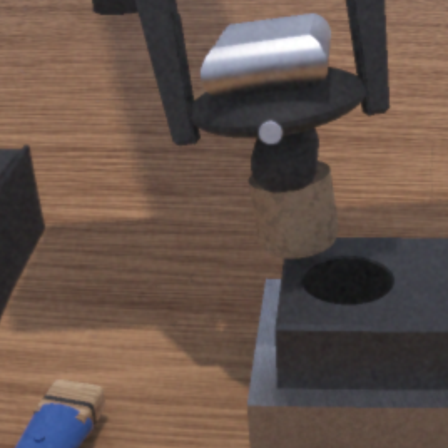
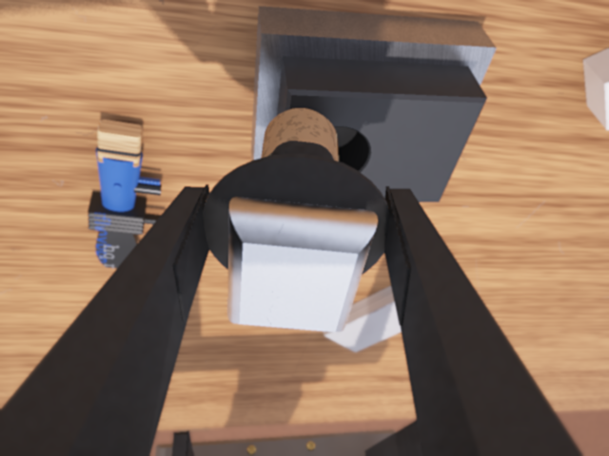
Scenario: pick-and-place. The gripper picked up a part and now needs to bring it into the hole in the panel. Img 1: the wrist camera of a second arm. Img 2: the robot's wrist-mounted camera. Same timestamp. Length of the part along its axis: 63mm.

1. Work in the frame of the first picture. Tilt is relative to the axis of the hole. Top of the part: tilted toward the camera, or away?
Away
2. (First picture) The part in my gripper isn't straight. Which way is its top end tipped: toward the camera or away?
Away from the camera.
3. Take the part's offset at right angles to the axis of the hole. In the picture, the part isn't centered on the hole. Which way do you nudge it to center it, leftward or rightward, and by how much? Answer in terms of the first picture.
Rightward, 13.4 mm
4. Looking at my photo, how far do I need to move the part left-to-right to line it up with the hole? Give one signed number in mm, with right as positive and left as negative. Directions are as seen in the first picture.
+13.4 mm
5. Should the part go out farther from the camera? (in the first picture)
No
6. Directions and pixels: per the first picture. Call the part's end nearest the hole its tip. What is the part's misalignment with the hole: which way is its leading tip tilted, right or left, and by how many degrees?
Right, 8 degrees
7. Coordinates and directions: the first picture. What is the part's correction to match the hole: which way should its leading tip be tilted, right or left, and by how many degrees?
Left, 8 degrees
